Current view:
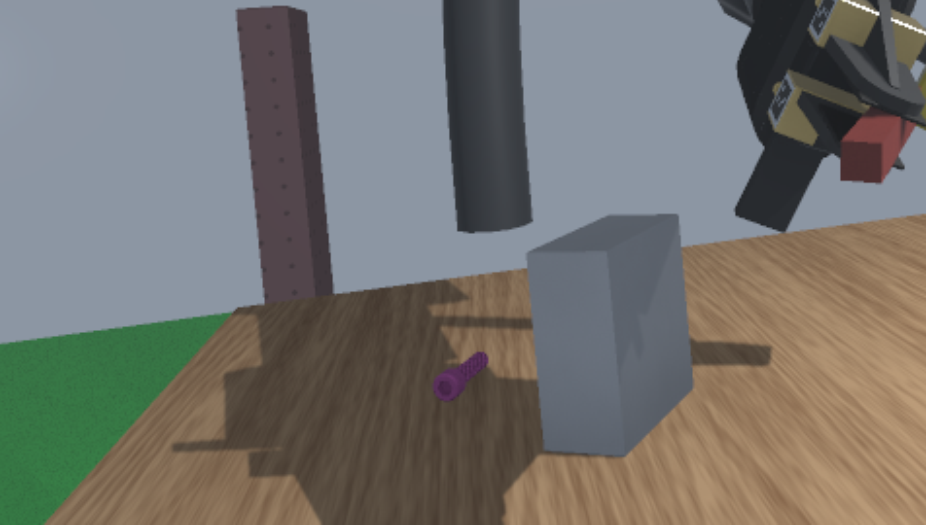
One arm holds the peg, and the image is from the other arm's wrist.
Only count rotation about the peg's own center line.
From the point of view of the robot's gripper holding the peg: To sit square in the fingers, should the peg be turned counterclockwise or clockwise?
counterclockwise
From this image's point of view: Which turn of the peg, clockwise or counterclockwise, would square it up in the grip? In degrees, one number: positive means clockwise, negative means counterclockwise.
25
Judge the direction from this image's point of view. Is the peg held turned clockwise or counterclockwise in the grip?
counterclockwise
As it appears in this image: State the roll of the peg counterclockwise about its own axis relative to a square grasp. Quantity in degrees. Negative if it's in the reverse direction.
25
